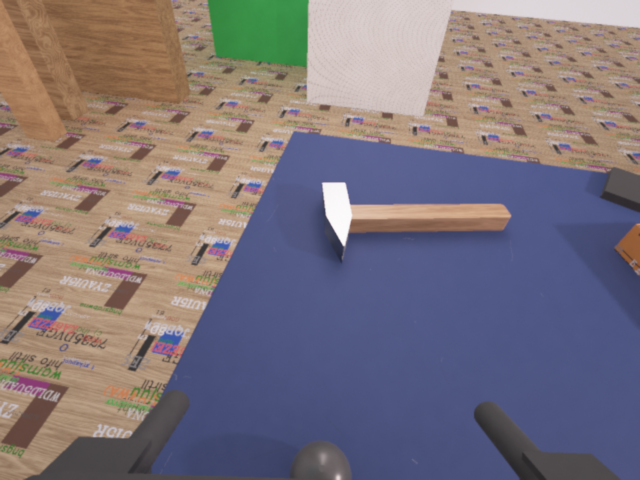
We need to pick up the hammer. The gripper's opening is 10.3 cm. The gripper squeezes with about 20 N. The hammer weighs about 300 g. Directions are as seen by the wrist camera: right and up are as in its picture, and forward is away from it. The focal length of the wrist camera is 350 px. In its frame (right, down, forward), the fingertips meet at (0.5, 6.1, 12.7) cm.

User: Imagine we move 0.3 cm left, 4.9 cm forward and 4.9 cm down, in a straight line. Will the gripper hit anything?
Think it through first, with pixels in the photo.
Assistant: Path of the gripper's tip: (332, 407) to (322, 458)
Height above the table: 9.5 cm to 2.5 cm
Nothing is in the way.
Answer: No.

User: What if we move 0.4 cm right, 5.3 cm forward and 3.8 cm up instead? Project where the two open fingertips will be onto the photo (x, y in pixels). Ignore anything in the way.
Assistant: (236, 279) and (435, 288)

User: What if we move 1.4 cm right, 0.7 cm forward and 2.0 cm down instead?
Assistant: (234, 445) and (501, 454)

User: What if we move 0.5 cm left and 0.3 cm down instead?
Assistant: (177, 411) and (460, 421)

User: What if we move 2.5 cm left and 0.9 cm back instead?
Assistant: (104, 415) and (410, 425)

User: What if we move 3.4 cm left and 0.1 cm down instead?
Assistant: (95, 403) and (379, 413)

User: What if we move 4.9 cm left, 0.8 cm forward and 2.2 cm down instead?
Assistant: (69, 448) and (337, 457)

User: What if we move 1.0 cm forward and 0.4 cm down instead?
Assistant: (199, 401) and (462, 410)

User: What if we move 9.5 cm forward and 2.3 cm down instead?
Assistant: (245, 368) and (407, 375)
